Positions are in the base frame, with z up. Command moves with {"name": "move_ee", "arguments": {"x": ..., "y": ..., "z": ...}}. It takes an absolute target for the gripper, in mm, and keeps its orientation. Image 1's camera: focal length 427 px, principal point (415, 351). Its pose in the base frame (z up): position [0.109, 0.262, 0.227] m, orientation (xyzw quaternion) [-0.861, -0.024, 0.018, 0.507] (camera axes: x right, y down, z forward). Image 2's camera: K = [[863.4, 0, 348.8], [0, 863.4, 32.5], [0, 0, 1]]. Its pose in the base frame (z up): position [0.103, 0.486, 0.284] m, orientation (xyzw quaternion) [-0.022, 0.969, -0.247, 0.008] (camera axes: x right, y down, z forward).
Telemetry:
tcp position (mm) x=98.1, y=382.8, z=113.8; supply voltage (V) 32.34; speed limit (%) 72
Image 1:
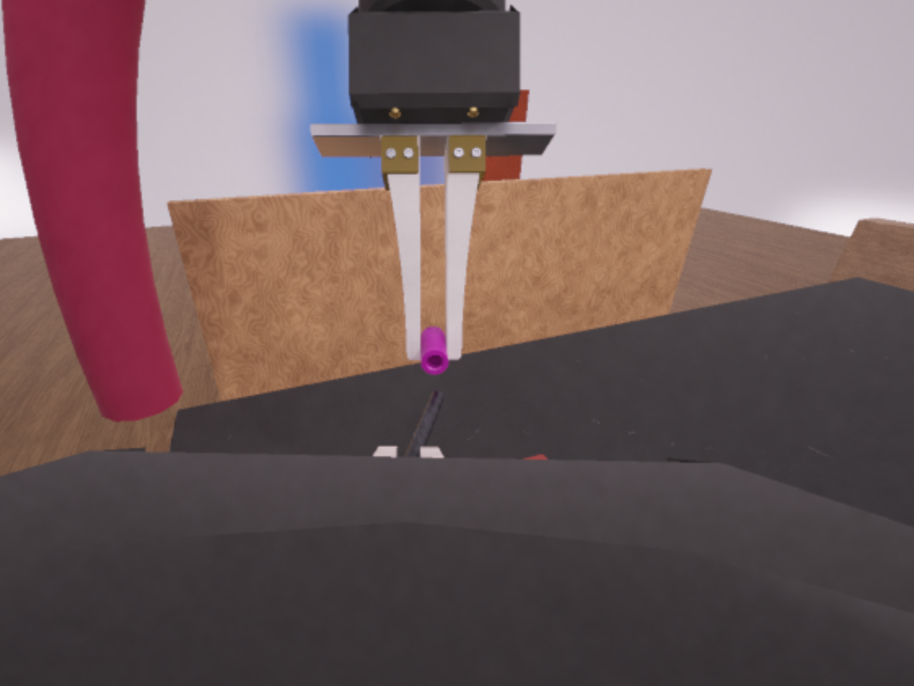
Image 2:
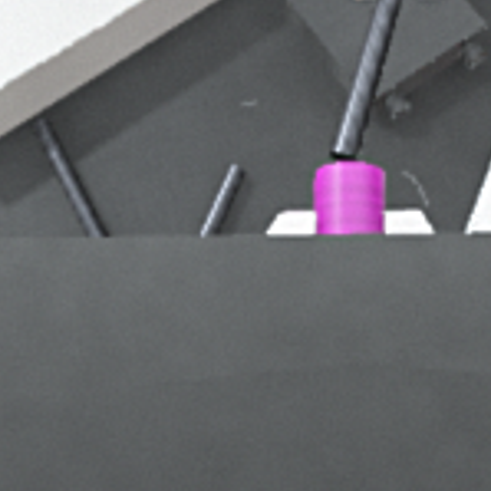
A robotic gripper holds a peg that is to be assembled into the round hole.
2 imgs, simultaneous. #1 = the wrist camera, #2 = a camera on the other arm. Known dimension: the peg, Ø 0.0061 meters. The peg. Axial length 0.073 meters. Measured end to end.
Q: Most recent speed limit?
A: 72%
